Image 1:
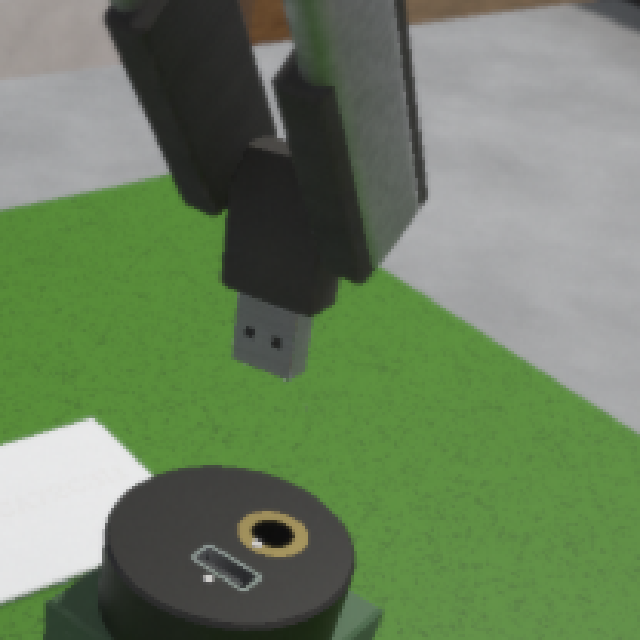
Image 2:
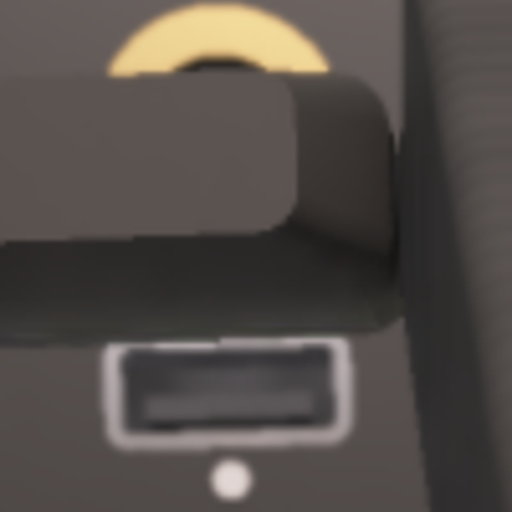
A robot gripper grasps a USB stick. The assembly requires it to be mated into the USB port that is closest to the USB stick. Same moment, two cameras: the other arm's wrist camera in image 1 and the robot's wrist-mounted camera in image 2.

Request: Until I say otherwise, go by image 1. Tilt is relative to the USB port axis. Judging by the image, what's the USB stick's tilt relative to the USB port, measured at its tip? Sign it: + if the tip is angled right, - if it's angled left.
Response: 4°
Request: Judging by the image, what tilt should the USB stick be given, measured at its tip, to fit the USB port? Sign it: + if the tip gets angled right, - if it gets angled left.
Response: -4°
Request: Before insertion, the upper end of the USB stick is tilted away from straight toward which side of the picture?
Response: Left
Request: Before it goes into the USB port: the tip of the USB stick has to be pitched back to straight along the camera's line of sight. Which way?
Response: Away from the lens
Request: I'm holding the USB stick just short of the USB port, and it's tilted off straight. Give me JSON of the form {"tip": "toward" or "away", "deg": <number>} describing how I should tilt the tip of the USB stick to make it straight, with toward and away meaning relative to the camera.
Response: {"tip": "away", "deg": 3}
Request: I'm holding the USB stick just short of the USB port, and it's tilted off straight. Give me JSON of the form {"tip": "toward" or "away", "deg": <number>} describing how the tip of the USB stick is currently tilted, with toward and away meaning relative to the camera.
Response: {"tip": "toward", "deg": 3}
